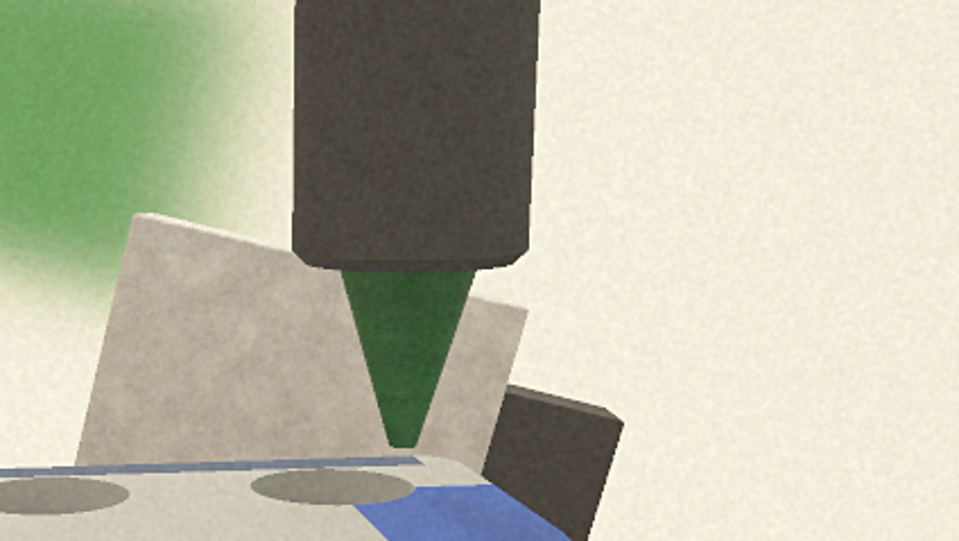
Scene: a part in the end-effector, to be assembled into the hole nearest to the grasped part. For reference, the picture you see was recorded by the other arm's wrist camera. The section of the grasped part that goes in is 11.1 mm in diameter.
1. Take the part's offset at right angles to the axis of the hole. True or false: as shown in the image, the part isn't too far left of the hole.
True
